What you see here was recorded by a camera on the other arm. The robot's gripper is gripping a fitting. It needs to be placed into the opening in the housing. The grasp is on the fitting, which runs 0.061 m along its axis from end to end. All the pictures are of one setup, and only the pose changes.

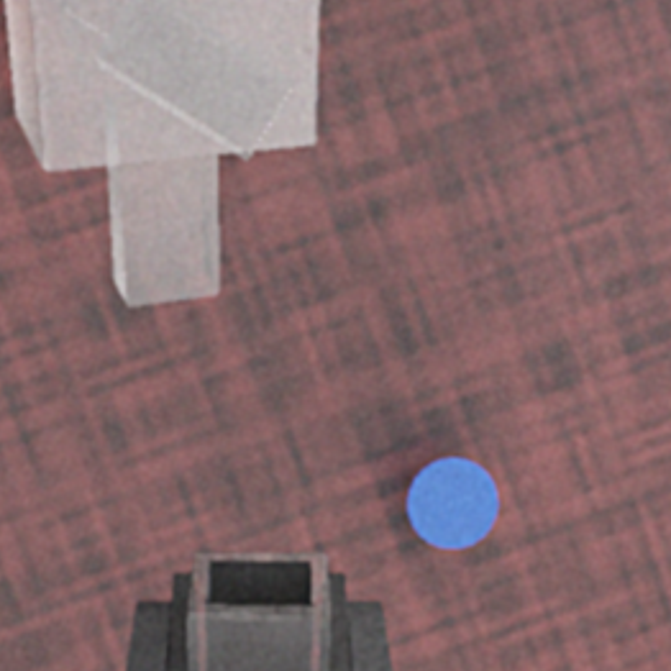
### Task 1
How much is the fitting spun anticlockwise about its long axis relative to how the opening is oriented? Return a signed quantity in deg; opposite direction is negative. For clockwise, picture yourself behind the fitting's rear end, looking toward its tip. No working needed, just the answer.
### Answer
19

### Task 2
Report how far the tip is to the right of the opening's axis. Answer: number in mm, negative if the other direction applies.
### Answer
-7.9
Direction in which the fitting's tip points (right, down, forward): [0.00, 0.90, 0.45]

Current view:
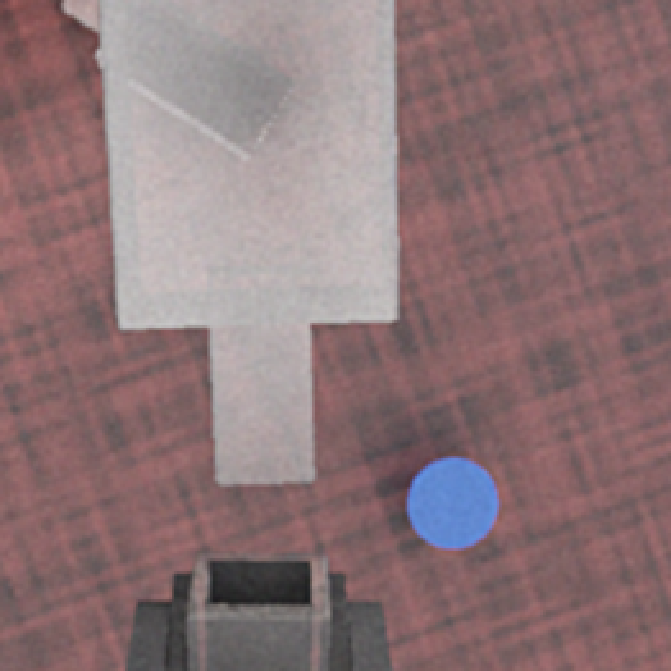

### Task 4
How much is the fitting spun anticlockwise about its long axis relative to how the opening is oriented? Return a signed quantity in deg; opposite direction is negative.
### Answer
0

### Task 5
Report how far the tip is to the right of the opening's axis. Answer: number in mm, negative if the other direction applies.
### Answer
0.5
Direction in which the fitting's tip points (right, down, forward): [0.04, 0.98, 0.19]

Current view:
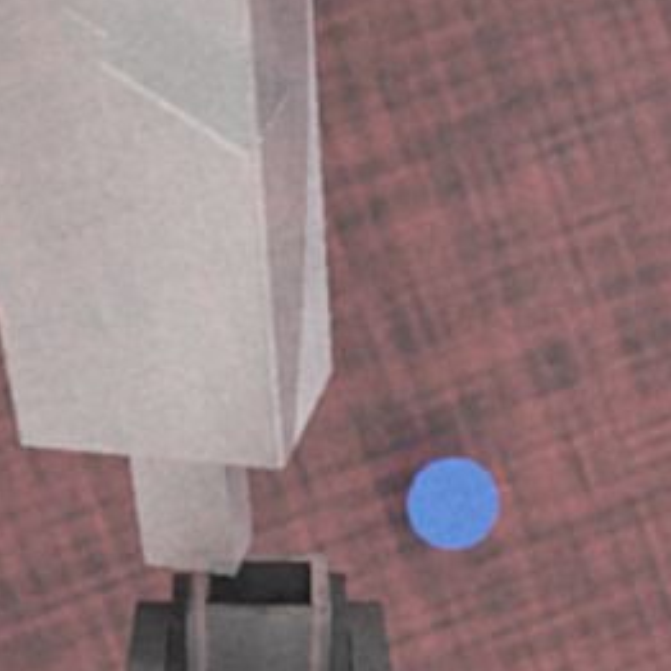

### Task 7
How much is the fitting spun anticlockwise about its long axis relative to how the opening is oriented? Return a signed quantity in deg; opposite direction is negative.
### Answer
-15

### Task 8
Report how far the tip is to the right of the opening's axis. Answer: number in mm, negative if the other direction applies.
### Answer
-5.3
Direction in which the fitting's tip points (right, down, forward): [0.07, 0.91, 0.41]

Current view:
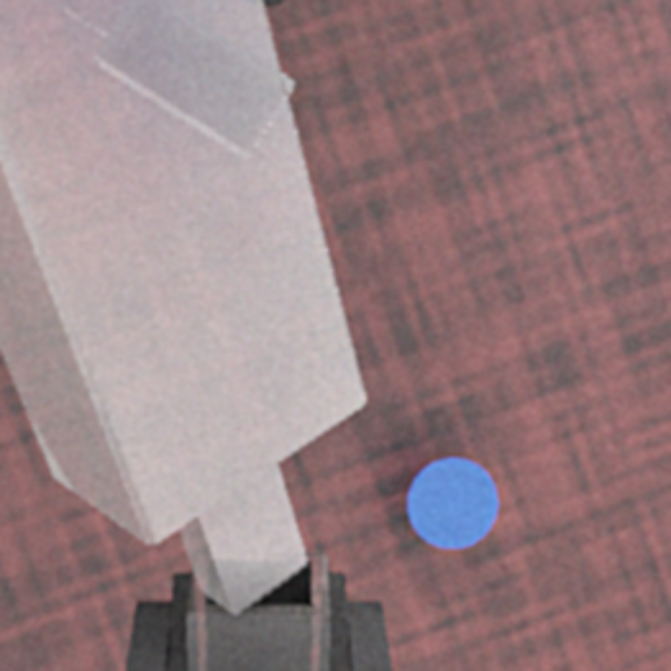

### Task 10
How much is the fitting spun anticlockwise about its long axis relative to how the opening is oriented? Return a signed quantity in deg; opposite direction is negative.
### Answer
38

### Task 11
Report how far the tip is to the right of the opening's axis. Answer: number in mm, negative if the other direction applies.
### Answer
-0.4
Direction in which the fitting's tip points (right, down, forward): [0.26, 0.87, 0.42]

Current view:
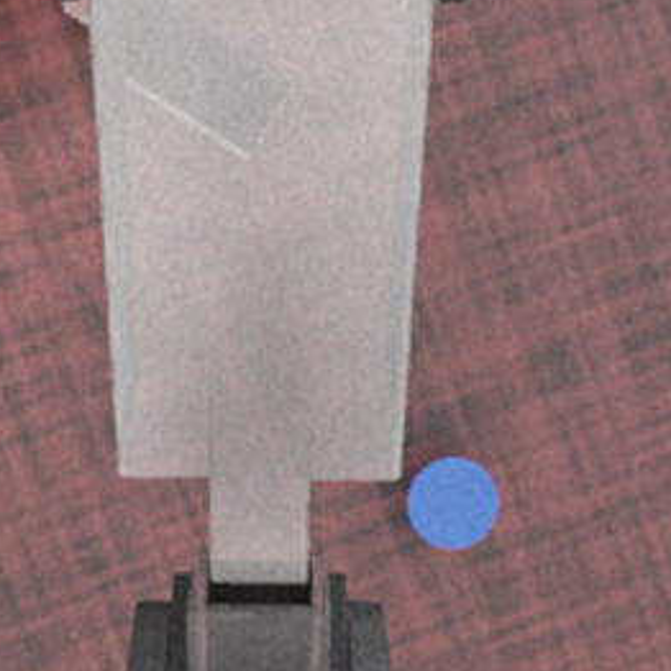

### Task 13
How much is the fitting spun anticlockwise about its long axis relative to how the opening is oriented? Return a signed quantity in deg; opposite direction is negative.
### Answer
0

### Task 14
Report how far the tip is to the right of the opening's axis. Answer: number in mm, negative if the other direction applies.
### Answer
0.0
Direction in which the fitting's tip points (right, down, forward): [0.00, 0.90, 0.45]

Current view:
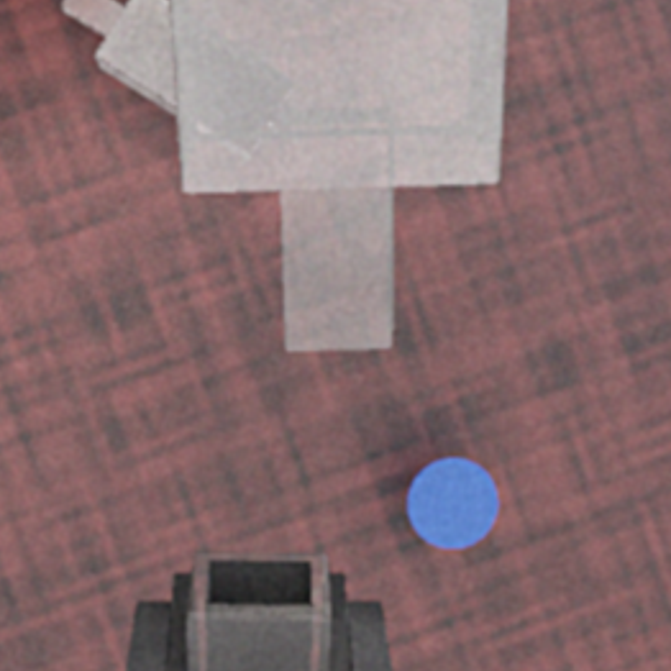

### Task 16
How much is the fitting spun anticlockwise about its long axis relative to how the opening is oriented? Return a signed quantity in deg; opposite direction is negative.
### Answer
0

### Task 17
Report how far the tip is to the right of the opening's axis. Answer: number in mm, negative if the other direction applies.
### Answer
6.1
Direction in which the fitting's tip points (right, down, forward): [0.04, 0.92, 0.40]

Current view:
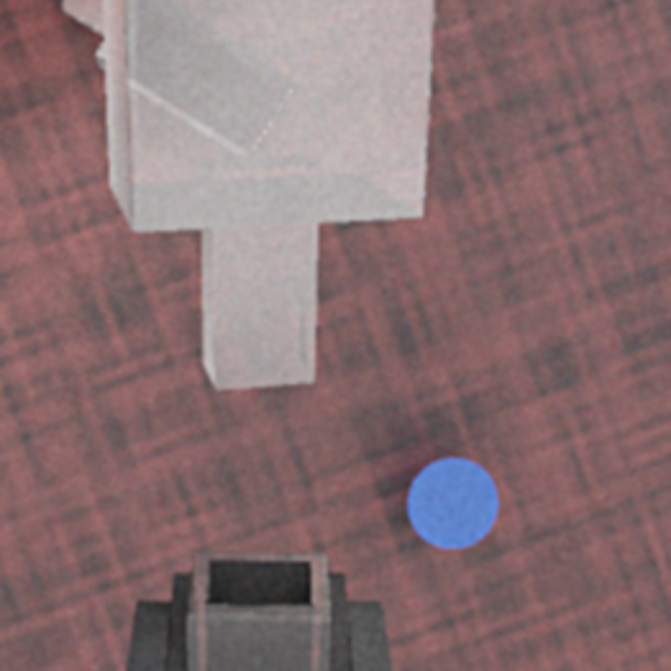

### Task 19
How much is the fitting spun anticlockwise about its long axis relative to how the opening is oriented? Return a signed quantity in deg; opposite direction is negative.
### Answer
14

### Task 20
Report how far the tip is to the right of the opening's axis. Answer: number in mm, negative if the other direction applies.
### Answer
-0.2
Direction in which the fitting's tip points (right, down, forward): [0.00, 0.95, 0.32]

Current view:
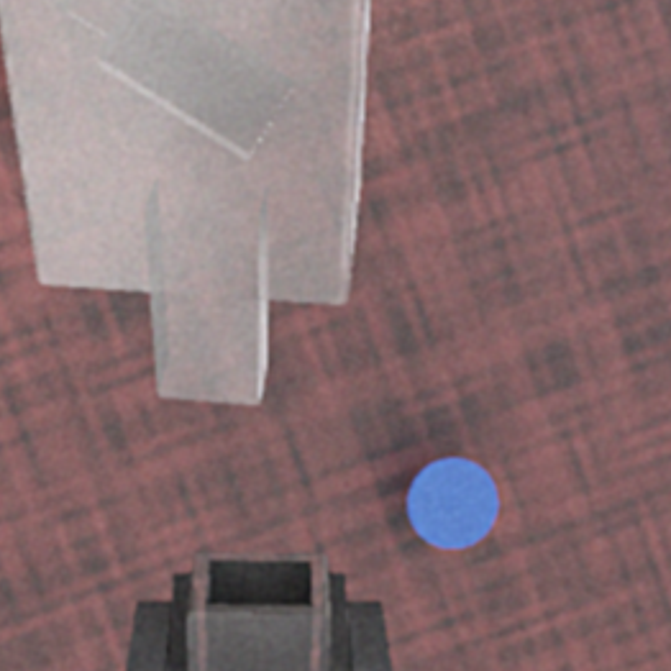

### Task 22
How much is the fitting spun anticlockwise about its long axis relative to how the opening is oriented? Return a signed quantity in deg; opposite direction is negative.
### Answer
-6

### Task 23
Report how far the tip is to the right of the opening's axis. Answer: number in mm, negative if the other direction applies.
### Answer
-3.9
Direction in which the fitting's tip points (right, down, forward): [0.00, 0.80, 0.60]
